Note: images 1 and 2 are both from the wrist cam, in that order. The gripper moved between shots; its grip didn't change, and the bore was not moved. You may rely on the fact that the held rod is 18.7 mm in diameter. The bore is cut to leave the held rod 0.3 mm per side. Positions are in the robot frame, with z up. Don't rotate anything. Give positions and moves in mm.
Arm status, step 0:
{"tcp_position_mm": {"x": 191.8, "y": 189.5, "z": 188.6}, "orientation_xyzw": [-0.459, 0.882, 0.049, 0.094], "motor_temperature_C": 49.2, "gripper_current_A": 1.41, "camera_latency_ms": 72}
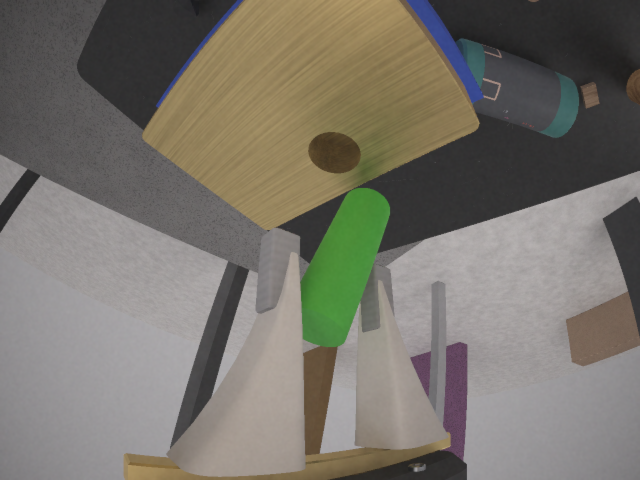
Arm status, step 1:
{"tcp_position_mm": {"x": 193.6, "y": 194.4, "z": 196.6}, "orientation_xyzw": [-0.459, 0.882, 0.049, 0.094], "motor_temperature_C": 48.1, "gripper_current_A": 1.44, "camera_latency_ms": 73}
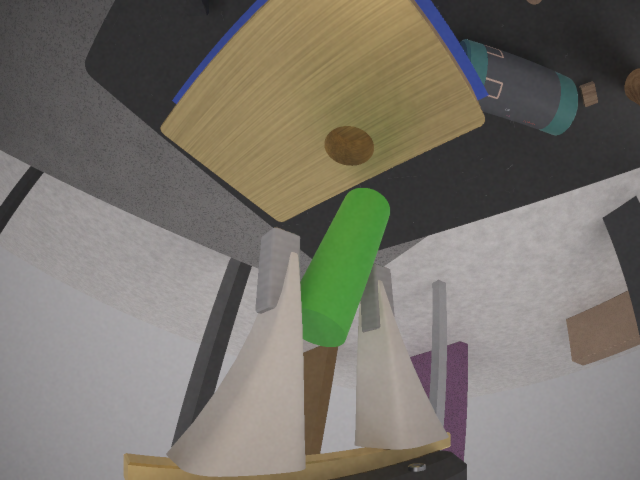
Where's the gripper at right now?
{"x": 193.6, "y": 194.4, "z": 196.6}
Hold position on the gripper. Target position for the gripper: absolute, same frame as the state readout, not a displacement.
{"x": 193.6, "y": 194.4, "z": 196.6}
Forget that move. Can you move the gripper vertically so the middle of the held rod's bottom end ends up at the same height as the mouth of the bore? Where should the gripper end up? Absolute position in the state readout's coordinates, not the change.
{"x": 193.6, "y": 194.4, "z": 181.0}
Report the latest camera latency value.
73 ms
